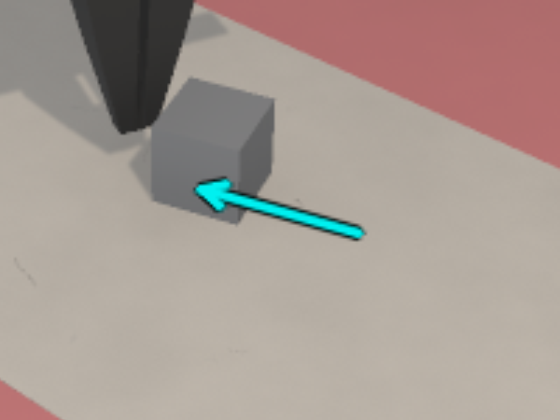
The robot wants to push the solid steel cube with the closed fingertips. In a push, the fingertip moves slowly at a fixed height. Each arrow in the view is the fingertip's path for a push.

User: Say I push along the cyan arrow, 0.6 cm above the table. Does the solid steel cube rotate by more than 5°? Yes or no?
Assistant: Yes
